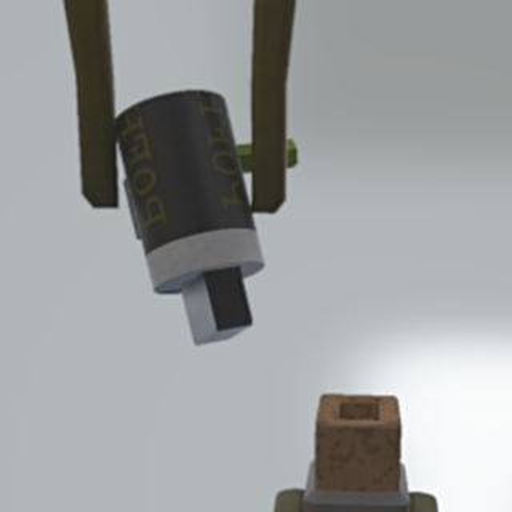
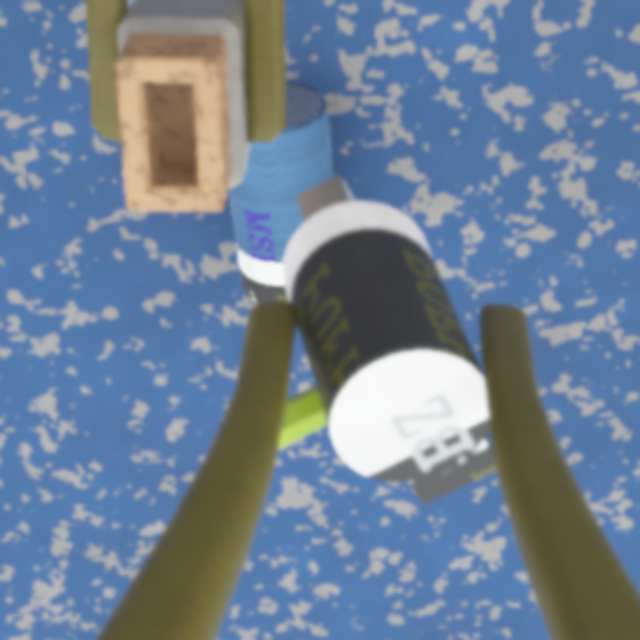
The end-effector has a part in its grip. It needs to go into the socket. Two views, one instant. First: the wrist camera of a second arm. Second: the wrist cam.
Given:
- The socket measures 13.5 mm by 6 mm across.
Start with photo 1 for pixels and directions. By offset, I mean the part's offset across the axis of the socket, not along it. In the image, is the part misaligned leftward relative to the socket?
Yes

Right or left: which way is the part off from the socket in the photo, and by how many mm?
Left, 20.3 mm

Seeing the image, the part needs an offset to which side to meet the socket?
The right

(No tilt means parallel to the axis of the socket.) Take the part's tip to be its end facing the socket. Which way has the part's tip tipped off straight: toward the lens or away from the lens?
Toward the lens, by 15.1°.

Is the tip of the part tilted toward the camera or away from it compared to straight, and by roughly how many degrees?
Toward the camera, 15.1°

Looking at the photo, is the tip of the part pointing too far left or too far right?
It's pointing too far right.

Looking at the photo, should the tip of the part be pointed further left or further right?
It should be pointed further left.

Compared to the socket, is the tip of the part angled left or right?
Right.

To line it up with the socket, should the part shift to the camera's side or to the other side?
the camera's side

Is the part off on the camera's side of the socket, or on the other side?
the other side
